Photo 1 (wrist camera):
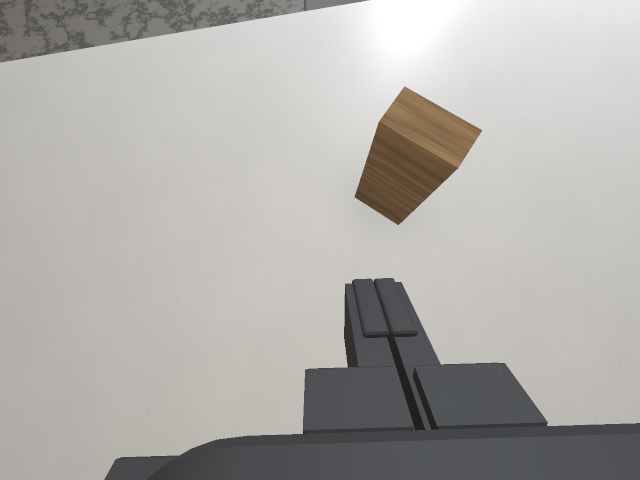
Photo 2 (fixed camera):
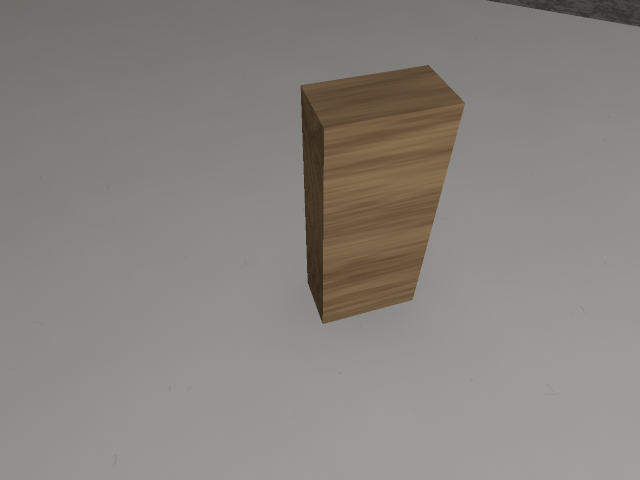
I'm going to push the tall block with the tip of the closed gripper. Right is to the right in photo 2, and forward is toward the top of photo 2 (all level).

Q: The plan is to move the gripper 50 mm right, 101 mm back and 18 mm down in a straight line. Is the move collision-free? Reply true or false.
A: true
